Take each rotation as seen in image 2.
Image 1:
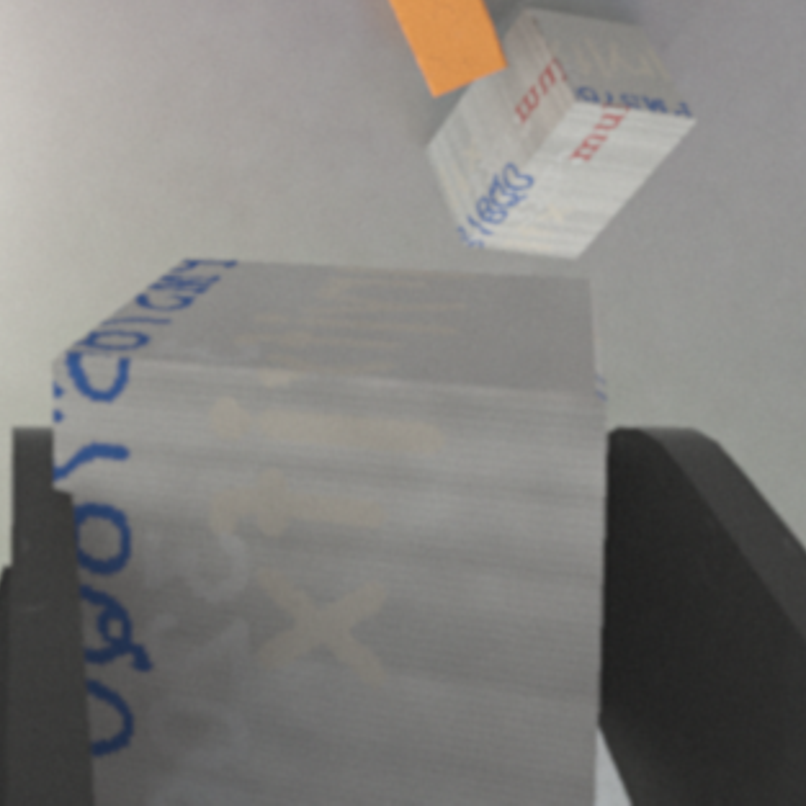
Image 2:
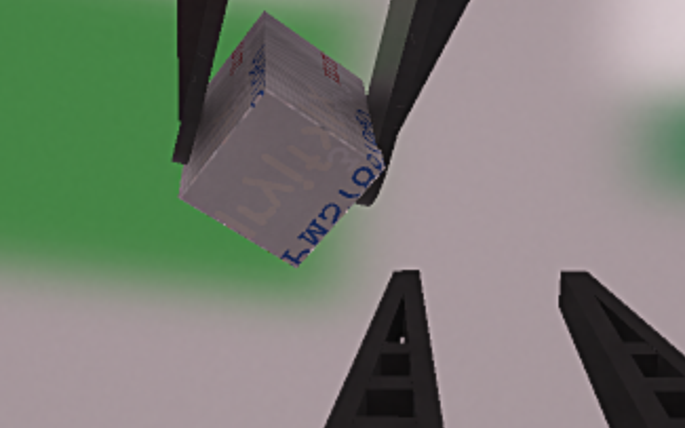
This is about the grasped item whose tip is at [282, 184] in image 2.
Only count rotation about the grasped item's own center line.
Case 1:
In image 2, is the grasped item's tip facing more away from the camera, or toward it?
Toward
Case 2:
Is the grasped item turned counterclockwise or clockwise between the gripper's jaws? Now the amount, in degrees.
22 degrees clockwise
